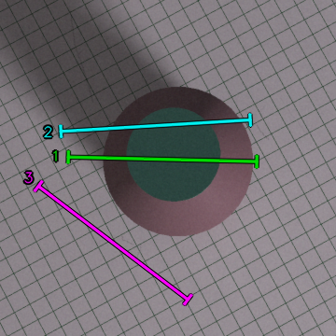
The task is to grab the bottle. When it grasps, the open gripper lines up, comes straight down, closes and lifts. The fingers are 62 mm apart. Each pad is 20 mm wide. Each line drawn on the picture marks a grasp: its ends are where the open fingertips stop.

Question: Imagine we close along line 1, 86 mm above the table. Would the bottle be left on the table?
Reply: No.
